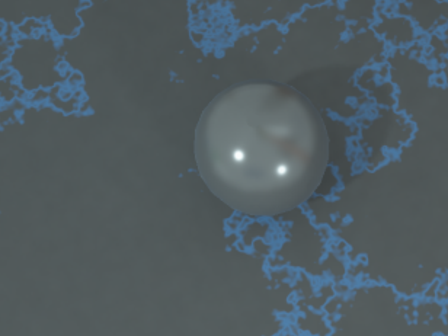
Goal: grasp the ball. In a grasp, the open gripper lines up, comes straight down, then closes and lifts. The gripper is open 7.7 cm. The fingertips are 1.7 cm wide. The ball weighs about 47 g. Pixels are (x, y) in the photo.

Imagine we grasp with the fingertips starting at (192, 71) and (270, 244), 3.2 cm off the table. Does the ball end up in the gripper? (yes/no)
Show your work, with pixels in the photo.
Way in: clear.
The fingers overlap it by 2.0 cm from their tips.
Width at the pads: 4.9 cm
Once gripped, the pads press on it about 15° from head-on.
Weight: about 47 g
Center of mass: (262, 148), 1.3 cm horizontally from the middle of where it's gripped
The pads can hold that.
Answer: yes
